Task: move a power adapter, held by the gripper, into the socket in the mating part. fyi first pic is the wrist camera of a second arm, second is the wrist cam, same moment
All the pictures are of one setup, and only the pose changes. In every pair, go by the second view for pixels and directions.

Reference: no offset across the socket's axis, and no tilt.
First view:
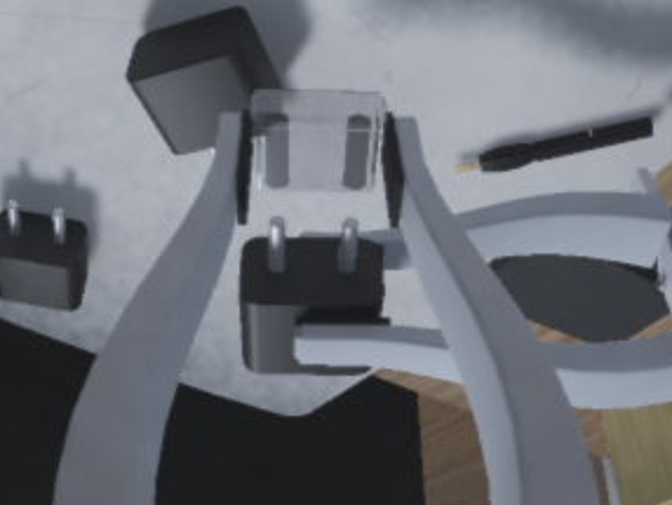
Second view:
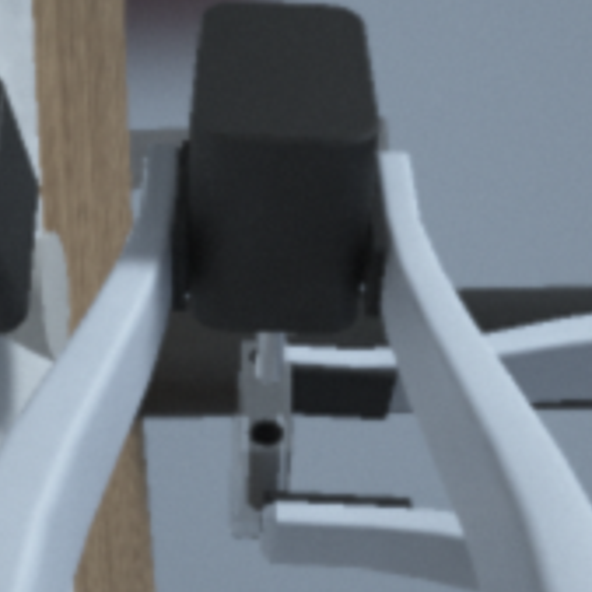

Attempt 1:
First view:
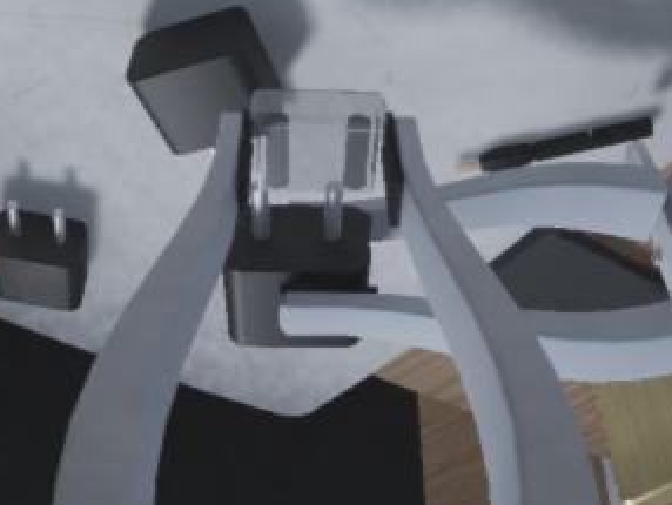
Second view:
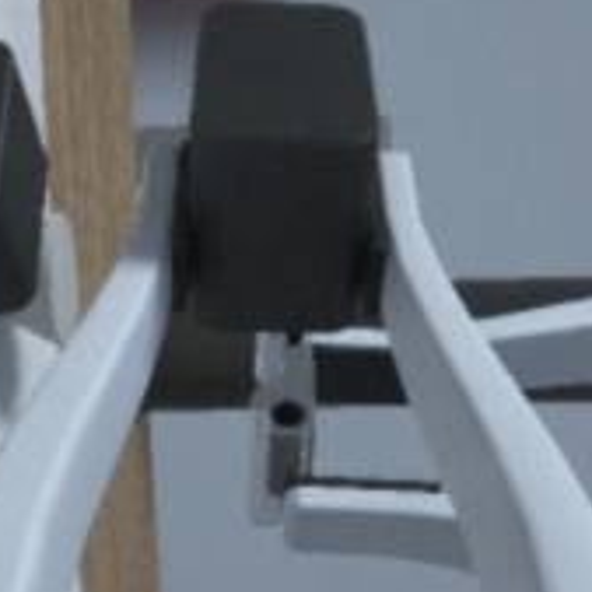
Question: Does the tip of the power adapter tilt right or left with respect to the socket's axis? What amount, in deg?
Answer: 0°
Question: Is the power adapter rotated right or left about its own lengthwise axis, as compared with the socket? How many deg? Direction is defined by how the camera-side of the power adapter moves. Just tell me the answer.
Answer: 0°
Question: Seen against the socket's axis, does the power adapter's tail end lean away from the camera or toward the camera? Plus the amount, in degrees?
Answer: 0°
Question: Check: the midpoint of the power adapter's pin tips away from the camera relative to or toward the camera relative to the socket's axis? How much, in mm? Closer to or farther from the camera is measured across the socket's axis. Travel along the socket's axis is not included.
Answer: Away, 4.4 mm
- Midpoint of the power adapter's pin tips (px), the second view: [268, 335]
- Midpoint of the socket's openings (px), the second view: [287, 373]
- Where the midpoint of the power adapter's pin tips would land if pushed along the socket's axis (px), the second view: [267, 354]
